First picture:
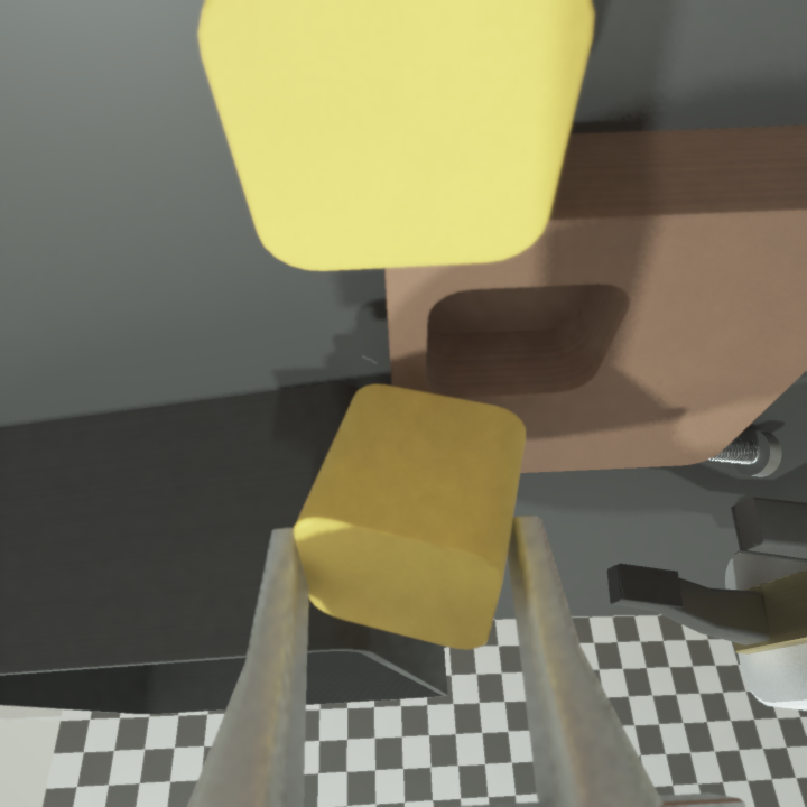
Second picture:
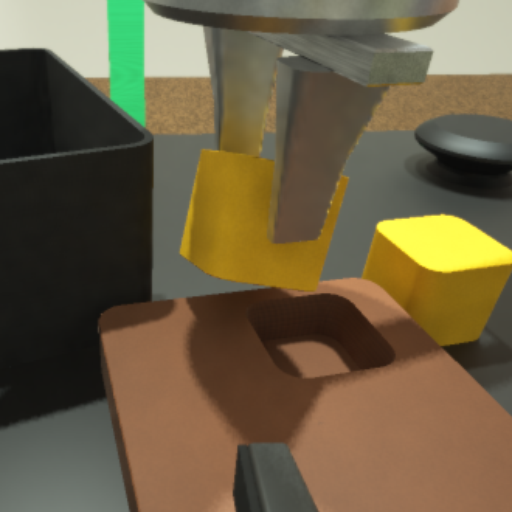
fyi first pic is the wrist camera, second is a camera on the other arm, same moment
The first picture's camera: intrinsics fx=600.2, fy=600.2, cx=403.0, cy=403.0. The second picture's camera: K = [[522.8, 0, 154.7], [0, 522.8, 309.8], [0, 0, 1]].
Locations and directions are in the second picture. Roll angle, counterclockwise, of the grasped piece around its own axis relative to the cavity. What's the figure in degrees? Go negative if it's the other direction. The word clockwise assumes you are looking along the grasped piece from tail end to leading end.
0

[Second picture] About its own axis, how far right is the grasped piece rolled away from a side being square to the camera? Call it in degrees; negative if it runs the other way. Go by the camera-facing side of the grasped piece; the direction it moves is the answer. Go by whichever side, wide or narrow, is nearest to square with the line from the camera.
27

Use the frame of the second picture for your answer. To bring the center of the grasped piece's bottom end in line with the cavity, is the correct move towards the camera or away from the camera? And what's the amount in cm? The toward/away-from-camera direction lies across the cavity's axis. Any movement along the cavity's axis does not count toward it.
Towards, 0.56 cm

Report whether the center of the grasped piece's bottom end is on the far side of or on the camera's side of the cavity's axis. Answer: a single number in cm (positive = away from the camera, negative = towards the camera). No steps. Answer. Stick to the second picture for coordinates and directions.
0.56

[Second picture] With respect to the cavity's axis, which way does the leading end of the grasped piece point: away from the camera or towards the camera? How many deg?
Towards, 22°

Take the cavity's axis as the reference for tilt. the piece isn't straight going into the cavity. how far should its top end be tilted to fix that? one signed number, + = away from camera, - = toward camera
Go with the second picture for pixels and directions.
-22°

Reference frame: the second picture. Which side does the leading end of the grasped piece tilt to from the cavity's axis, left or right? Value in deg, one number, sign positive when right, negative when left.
-4

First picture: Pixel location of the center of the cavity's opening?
(518, 348)

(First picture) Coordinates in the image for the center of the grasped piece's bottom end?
(435, 453)

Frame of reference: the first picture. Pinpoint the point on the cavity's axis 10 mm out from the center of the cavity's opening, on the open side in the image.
(526, 391)

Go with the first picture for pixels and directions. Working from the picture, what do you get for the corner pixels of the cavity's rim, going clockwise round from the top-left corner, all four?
(428, 290), (642, 281), (587, 391), (424, 398)

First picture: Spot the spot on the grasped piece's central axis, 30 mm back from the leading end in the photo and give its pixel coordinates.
(398, 579)

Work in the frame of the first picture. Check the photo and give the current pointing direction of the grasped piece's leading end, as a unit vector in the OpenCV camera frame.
[0.25, -0.69, 0.68]

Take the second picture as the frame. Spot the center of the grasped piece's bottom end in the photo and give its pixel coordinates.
(244, 270)

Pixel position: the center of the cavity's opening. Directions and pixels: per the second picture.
(316, 331)

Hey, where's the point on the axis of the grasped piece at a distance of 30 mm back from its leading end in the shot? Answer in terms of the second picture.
(269, 170)

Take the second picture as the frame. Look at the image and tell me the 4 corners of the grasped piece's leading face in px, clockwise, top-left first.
(173, 250), (269, 264), (325, 294), (212, 278)

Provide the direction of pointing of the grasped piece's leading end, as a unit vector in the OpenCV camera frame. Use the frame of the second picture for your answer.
[-0.19, 0.94, 0.27]

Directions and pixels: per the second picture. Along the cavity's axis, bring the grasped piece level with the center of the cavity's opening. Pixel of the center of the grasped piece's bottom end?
(239, 306)

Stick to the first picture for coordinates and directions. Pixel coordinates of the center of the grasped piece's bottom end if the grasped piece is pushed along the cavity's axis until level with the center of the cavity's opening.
(431, 398)
